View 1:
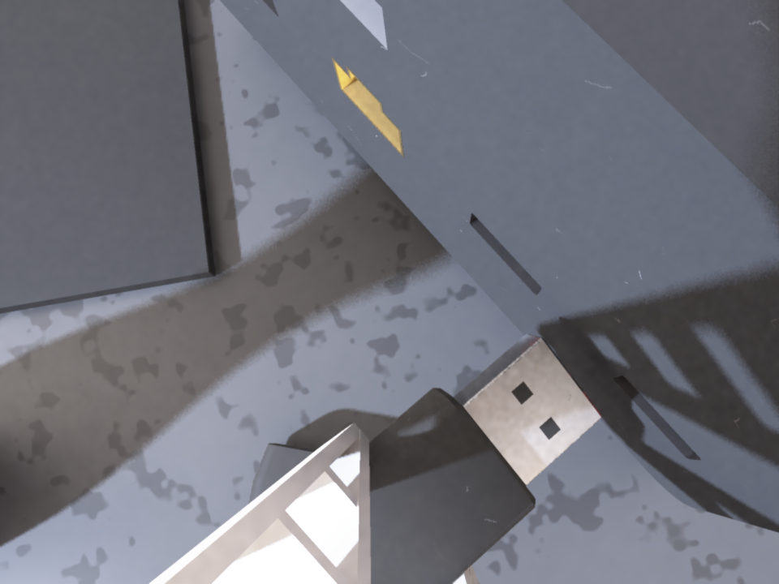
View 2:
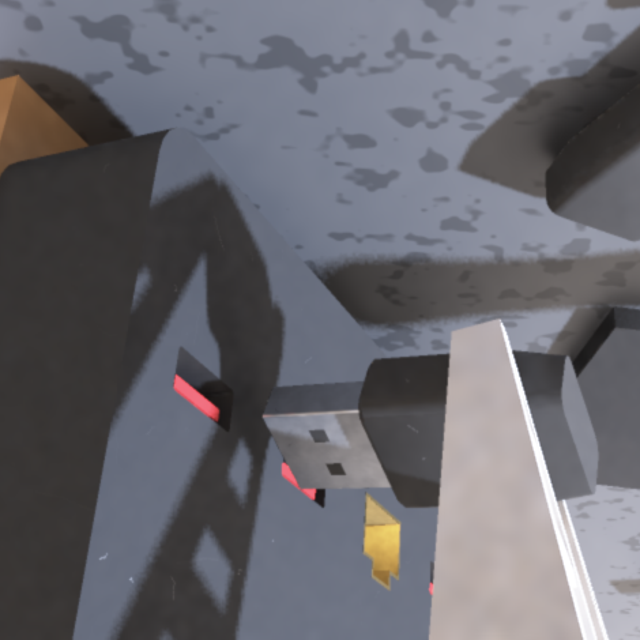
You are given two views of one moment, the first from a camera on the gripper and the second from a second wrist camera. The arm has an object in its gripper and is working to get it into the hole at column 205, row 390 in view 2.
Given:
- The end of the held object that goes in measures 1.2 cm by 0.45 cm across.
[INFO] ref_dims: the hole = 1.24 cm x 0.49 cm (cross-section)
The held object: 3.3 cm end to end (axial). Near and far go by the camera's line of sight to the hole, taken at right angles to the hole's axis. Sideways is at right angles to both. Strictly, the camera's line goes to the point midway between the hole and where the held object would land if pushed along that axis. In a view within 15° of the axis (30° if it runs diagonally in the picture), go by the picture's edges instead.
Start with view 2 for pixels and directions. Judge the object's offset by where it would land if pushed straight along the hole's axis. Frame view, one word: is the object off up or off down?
down
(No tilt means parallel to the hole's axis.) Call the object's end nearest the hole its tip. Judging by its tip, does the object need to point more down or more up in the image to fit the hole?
down
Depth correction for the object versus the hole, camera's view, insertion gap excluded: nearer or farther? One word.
nearer
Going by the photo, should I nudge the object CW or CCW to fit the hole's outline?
Nudge it 21° CCW.
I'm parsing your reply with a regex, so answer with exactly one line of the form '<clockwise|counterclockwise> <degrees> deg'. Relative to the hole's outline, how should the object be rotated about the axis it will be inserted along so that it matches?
counterclockwise 21 deg
